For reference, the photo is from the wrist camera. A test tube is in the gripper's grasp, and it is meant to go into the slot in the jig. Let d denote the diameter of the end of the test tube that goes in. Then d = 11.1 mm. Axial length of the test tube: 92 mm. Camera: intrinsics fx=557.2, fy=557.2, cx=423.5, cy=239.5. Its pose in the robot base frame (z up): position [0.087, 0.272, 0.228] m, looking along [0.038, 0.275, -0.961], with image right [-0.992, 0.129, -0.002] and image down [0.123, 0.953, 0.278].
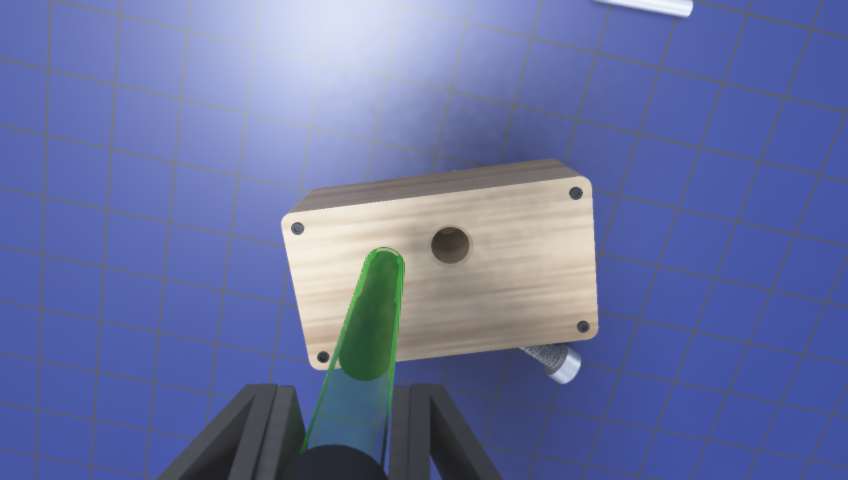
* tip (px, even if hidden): [384, 265]
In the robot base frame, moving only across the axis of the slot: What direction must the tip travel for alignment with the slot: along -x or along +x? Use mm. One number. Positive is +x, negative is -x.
-18.3
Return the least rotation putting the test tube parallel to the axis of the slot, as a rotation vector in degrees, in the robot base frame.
[0, 0, 0]
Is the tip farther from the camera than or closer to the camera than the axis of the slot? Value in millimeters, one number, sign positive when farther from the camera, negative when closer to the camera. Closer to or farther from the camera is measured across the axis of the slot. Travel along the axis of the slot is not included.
-7.6
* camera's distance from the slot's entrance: 19.3 cm
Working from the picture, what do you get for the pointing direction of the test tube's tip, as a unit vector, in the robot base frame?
[0.00, 0.00, -1.00]
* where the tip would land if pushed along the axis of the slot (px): [393, 224]
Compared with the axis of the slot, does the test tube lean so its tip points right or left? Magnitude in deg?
0.0°
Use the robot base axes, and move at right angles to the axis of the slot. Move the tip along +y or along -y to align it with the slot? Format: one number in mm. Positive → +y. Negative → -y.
+10.4
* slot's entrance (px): [450, 246]
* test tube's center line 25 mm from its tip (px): [376, 302]
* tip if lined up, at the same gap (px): [457, 293]
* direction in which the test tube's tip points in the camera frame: [0.00, -0.28, 0.96]
